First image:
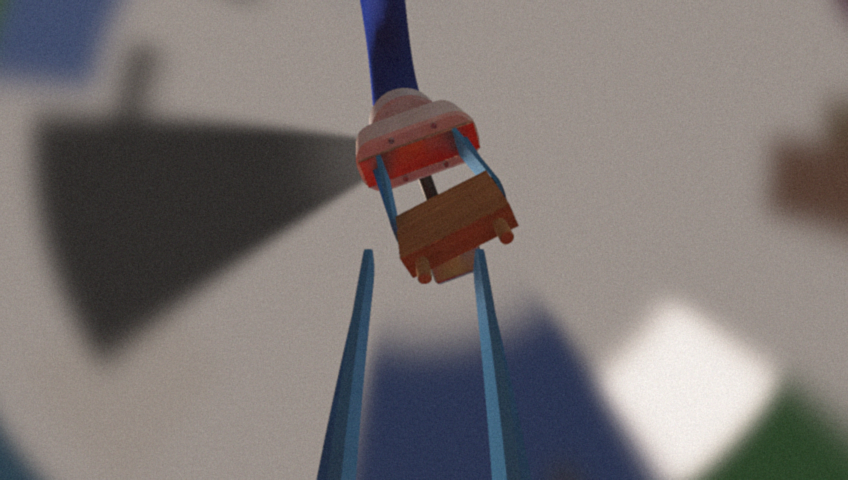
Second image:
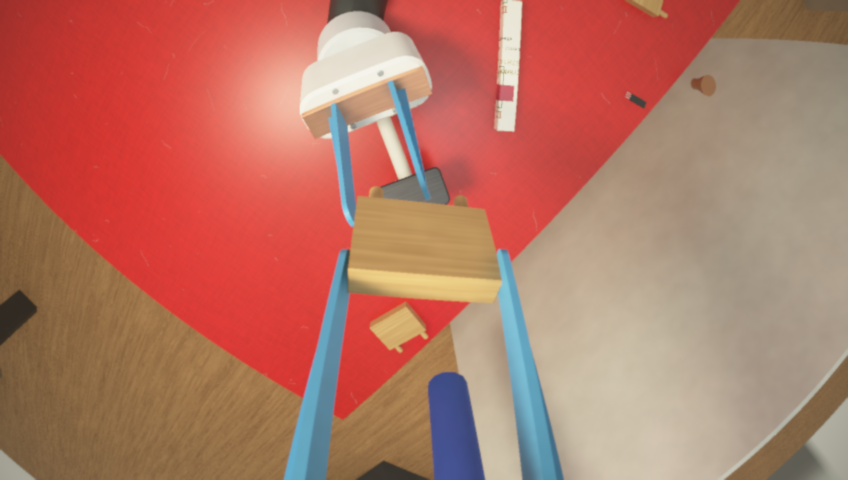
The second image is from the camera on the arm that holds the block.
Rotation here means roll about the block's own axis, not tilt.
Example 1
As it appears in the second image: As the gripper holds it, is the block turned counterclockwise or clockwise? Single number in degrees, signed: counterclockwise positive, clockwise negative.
-9.5
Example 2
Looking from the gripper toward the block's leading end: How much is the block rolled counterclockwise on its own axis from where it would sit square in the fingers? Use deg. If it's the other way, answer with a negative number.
-9.5
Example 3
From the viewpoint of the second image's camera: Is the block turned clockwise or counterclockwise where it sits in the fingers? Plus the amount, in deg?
Clockwise, 9.5°
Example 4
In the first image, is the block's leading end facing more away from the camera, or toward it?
Toward
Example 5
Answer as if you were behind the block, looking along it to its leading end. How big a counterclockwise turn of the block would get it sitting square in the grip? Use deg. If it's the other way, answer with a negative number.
+9.5
